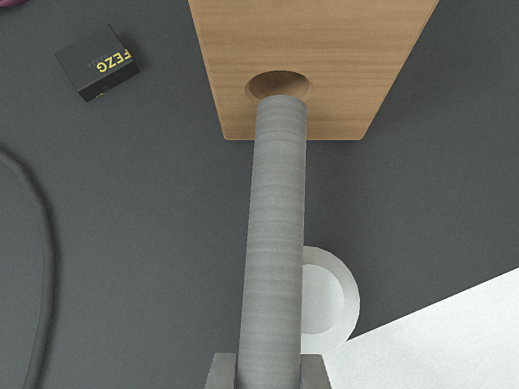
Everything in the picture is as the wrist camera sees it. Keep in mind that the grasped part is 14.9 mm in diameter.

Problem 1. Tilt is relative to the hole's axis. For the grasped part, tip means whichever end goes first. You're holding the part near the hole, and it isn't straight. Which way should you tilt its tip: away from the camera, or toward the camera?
toward
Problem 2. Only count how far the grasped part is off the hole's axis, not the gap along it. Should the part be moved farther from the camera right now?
No
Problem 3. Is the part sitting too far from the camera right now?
Yes
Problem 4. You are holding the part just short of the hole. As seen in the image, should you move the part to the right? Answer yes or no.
No
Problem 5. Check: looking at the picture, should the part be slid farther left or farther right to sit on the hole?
Farther left
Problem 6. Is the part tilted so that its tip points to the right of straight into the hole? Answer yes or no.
yes
